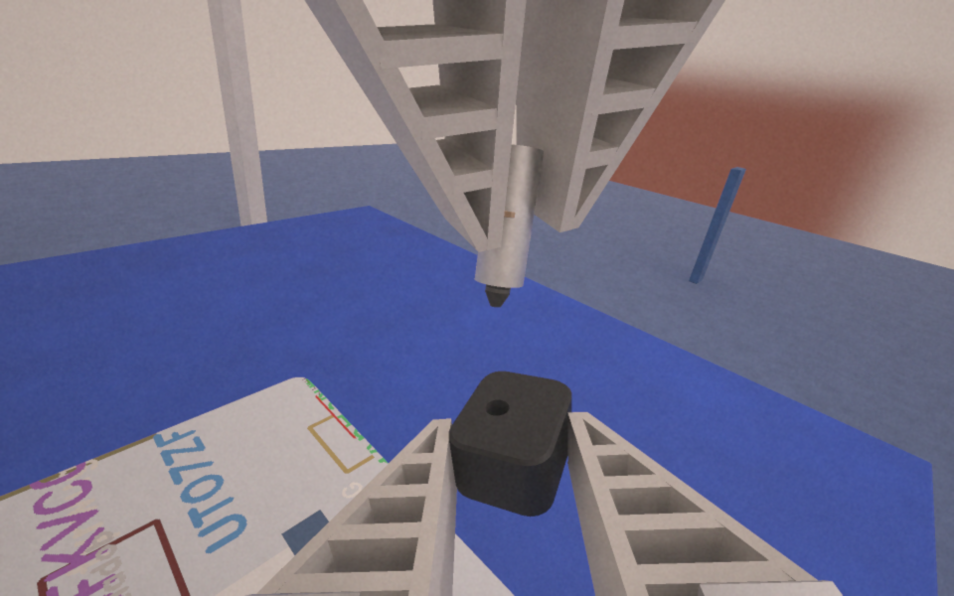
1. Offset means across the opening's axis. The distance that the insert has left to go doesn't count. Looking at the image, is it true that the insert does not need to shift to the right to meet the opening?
Yes
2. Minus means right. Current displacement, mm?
-1.4 mm
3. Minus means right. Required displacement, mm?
1.4 mm
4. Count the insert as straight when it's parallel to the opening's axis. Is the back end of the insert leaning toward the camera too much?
No
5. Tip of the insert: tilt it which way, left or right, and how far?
12° to the right
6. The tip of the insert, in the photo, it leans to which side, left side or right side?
left
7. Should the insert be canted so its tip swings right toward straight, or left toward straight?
Right
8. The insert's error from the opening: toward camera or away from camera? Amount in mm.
Toward camera, 3.1 mm.
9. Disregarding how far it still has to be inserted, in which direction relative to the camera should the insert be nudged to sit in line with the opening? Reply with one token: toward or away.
away
